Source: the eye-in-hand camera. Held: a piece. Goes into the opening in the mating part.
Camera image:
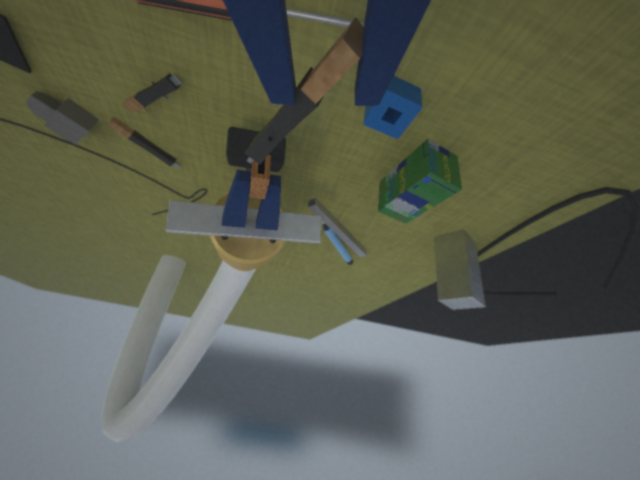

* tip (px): [252, 156]
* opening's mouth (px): [261, 165]
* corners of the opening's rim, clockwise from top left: [258, 157], [265, 158], [264, 174], [257, 173]
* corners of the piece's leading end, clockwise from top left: [253, 150], [257, 152], [250, 163], [246, 160]
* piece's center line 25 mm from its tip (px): [280, 124]
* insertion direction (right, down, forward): [-0.30, 0.20, 0.93]
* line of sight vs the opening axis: 27 degrees
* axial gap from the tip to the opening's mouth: 2.8 mm
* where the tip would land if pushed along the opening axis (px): [251, 160]
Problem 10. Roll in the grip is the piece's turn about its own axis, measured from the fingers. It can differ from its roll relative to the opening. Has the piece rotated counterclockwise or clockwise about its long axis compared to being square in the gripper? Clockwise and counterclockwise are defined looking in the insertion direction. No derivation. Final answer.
clockwise
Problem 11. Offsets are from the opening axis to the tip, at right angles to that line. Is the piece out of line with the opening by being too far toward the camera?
No
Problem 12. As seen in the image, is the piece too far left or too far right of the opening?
Too far left
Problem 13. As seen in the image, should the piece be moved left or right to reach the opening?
Right
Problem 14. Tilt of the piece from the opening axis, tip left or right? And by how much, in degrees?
18 degrees left
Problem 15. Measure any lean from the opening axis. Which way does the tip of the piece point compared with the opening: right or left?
Left
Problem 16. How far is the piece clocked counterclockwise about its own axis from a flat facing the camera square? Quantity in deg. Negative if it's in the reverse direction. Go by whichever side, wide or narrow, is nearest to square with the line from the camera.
7
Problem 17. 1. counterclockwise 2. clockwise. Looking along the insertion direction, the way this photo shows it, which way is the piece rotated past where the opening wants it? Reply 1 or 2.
2
